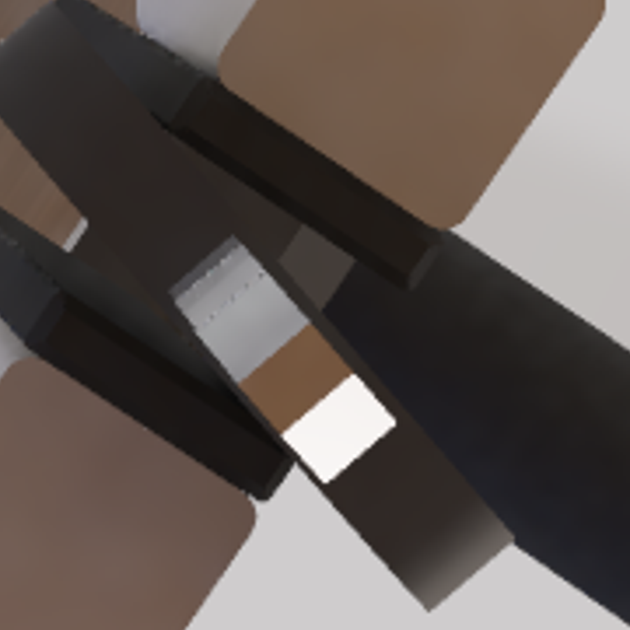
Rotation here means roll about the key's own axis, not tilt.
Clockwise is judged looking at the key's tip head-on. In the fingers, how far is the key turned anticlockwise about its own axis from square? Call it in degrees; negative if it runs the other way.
-15

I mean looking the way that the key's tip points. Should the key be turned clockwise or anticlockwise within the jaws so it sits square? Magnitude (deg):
Clockwise, 15°

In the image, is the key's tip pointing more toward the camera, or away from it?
Toward

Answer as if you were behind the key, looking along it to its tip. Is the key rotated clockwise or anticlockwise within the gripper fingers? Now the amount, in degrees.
Anticlockwise, 15°

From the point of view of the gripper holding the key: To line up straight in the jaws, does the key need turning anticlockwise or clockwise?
Clockwise
